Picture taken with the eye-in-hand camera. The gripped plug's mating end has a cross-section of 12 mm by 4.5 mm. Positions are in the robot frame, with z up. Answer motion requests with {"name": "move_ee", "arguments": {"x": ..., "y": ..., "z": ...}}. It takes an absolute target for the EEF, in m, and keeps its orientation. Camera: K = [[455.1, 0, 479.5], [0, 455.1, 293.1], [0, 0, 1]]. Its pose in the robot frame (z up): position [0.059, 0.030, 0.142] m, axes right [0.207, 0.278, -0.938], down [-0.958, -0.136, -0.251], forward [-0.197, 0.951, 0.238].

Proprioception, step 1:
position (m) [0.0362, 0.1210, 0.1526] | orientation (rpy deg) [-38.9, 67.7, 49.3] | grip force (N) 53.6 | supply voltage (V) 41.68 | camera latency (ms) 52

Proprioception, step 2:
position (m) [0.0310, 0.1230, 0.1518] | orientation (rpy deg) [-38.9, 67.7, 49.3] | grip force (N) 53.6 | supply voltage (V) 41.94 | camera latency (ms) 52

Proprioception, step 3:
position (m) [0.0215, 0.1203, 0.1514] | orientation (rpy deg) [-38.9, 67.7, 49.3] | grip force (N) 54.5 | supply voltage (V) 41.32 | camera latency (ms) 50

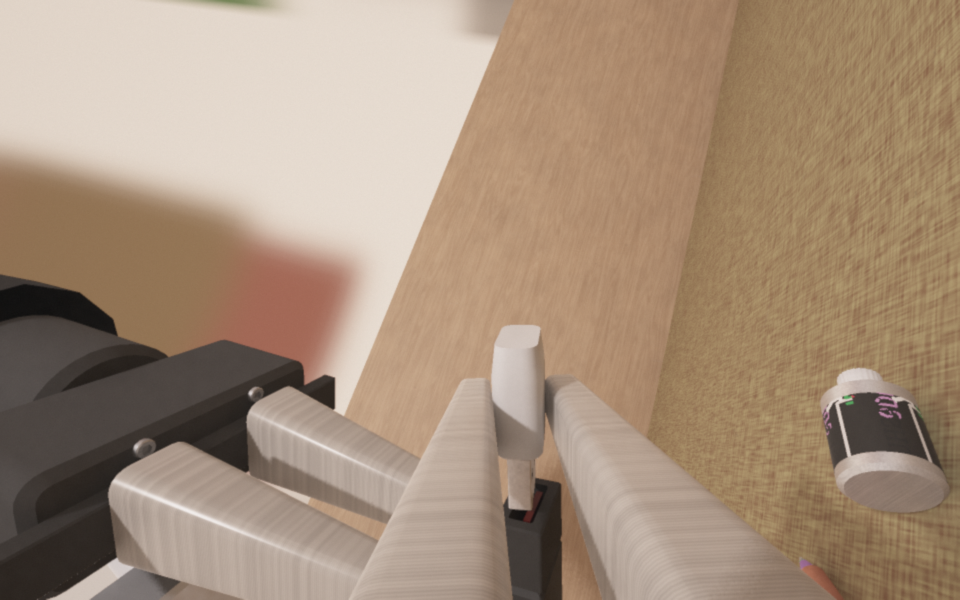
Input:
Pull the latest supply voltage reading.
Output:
41.32 V
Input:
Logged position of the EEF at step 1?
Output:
[0.0362, 0.1210, 0.1526]
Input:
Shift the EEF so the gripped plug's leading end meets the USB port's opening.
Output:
{"name": "move_ee", "arguments": {"x": 0.0190, "y": 0.1215, "z": 0.1497}}
